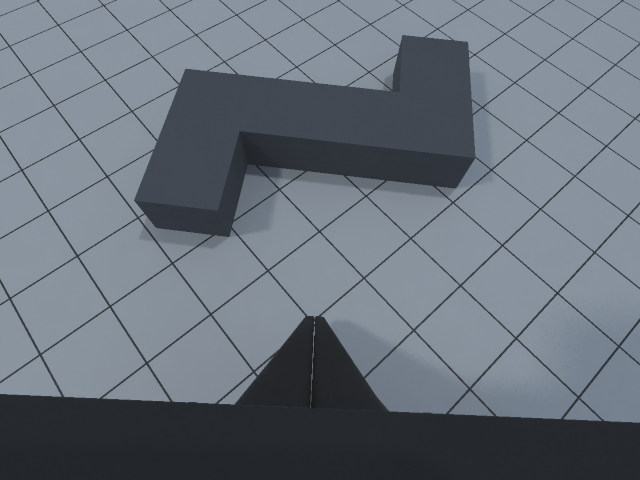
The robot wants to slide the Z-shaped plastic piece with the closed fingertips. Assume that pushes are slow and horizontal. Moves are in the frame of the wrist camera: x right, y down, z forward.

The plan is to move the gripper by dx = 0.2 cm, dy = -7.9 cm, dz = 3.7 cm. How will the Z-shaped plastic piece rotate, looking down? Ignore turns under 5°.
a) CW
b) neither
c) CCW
b
